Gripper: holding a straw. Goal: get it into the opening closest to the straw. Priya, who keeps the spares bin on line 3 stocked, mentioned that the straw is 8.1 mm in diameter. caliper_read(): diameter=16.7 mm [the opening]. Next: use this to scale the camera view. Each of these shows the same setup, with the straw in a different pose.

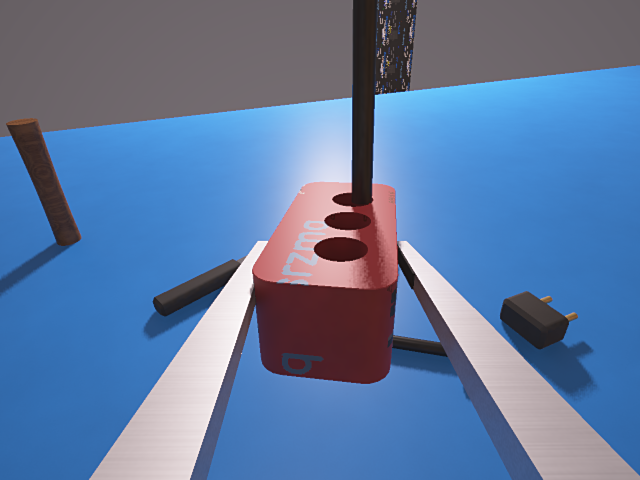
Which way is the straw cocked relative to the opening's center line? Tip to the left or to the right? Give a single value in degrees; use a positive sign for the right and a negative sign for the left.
0.9
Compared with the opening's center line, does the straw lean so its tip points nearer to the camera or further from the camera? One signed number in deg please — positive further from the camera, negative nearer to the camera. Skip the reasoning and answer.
-1.8
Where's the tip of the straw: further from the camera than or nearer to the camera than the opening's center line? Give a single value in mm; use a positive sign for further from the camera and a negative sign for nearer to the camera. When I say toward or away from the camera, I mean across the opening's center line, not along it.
-4
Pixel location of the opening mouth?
x=352, y=199
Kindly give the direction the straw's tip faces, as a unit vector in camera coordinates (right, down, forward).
[0.03, 0.91, 0.41]

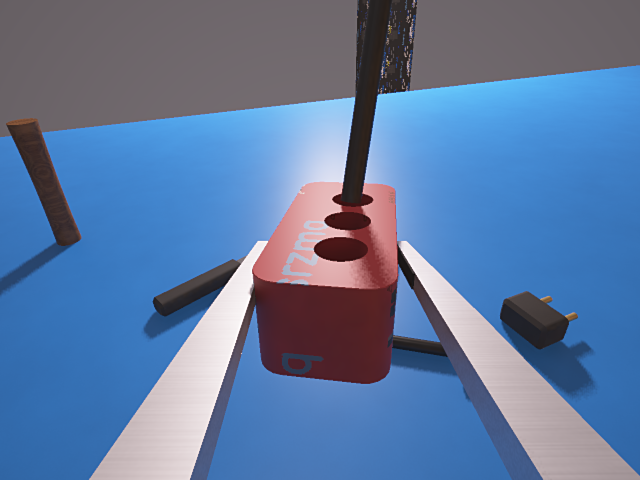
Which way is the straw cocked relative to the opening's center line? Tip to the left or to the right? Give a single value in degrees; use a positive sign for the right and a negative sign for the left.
-7.2
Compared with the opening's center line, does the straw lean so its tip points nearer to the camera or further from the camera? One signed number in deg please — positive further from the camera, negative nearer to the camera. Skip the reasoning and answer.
-14.1
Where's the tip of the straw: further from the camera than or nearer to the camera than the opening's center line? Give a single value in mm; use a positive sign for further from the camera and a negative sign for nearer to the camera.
-6
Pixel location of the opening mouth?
x=352, y=199
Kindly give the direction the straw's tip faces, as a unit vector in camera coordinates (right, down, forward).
[-0.13, 0.97, 0.21]

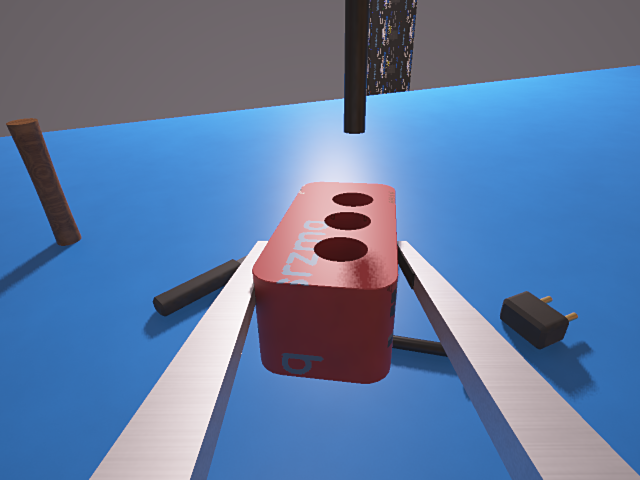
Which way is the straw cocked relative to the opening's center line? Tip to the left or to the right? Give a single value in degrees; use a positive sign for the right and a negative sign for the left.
0.0
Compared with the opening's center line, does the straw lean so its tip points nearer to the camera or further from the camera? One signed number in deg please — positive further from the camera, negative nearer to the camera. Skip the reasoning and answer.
0.0
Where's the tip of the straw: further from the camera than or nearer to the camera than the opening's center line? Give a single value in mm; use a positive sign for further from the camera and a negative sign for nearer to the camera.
0
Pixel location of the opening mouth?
x=352, y=199
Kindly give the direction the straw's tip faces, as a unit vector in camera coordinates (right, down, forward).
[0.01, 0.90, 0.44]

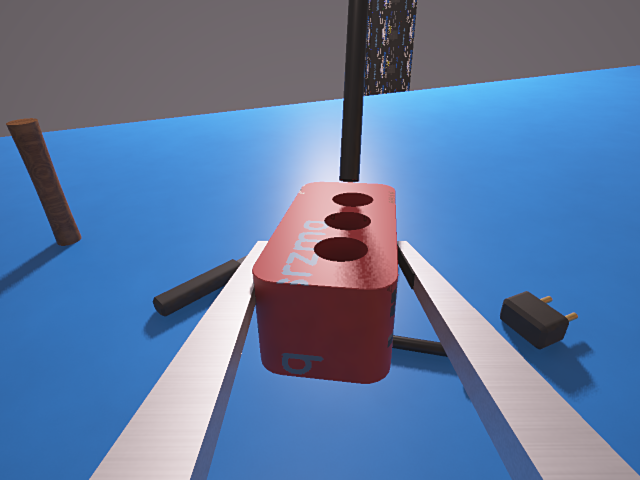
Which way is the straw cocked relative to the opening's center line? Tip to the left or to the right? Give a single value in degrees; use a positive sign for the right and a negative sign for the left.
-1.7
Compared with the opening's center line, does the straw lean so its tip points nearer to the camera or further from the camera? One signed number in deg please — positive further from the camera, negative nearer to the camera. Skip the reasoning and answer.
-27.4
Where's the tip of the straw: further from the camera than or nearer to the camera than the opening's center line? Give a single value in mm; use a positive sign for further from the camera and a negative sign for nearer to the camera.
1
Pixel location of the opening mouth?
x=352, y=199
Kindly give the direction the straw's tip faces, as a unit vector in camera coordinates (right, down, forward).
[-0.05, 1.00, -0.02]

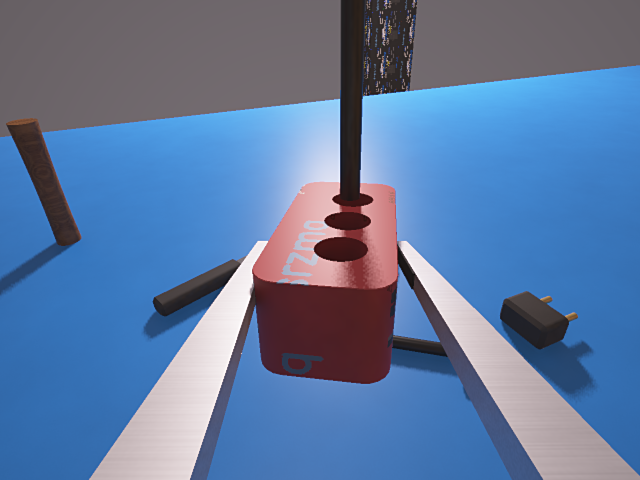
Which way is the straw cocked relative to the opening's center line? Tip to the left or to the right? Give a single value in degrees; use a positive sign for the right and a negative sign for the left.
0.2
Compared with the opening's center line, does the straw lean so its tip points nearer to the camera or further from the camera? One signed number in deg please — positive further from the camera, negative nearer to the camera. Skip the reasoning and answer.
-0.3
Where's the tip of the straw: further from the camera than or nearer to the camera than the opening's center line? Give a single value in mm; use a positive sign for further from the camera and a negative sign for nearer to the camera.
-1
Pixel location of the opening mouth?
x=352, y=199
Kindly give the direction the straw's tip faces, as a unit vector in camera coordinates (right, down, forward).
[0.02, 0.90, 0.43]

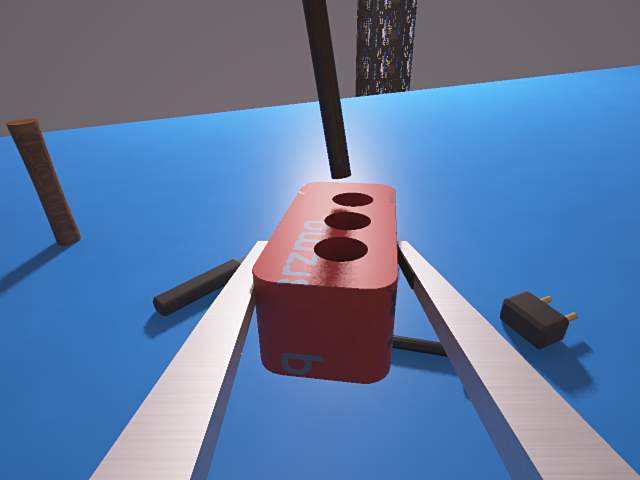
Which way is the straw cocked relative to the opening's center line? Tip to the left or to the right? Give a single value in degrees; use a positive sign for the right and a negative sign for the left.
9.4
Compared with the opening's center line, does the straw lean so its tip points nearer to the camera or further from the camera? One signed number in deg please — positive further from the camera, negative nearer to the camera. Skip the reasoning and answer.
-4.6
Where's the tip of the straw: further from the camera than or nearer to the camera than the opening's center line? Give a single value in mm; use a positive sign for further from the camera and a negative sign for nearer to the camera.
1
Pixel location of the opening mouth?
x=352, y=199
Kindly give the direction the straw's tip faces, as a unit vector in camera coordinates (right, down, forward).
[0.17, 0.92, 0.35]

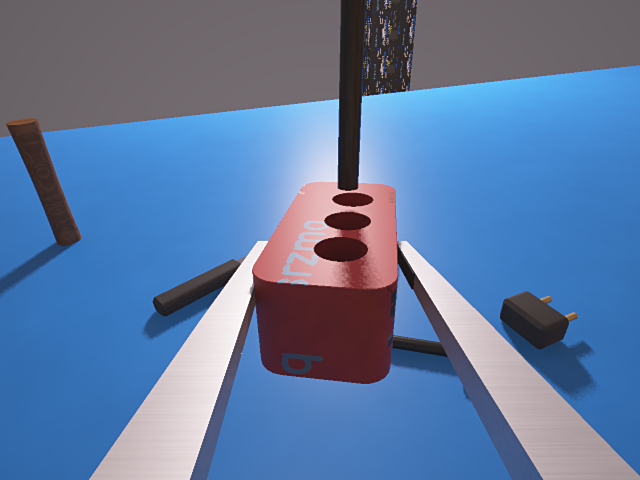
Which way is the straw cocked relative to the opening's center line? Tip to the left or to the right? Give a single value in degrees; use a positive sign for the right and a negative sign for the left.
-0.6
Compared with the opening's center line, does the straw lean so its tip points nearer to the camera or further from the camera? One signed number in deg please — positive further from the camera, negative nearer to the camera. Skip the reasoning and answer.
-1.3
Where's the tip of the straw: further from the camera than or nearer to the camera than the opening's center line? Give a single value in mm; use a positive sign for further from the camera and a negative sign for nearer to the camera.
-5
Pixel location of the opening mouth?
x=352, y=199
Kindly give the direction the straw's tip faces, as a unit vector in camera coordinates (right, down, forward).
[0.00, 0.91, 0.42]
